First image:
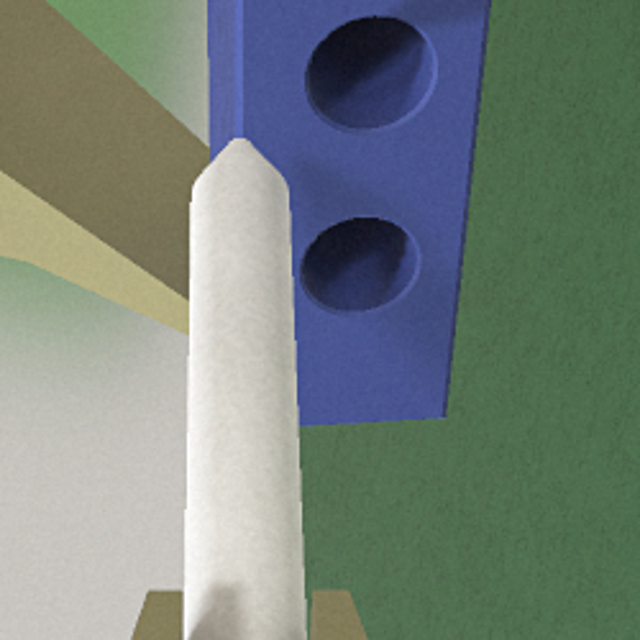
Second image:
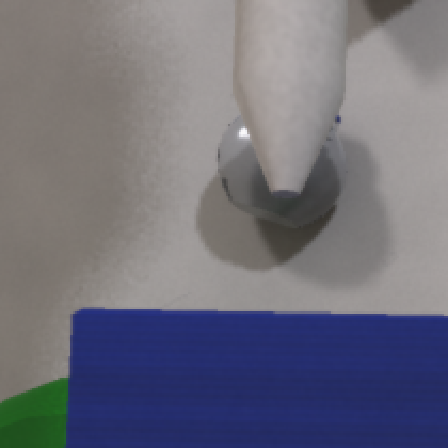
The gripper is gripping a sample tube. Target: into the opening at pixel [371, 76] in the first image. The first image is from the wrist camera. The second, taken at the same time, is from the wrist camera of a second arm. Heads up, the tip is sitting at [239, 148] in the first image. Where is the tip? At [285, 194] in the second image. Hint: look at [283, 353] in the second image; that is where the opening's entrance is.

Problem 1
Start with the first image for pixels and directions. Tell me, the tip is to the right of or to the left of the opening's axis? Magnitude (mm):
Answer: Left, 12.6 mm

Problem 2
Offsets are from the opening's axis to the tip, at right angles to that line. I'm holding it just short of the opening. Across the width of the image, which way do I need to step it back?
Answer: To the right.
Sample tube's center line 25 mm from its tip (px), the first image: [241, 329]
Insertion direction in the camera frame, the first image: [-0.05, -0.76, 0.65]
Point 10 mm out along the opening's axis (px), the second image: [287, 235]
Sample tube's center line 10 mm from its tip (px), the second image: [289, 62]
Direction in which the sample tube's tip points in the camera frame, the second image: [-0.03, 1.00, -0.05]
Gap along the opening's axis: 8.7 mm
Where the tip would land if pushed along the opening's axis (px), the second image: [282, 308]
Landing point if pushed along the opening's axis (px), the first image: [232, 93]
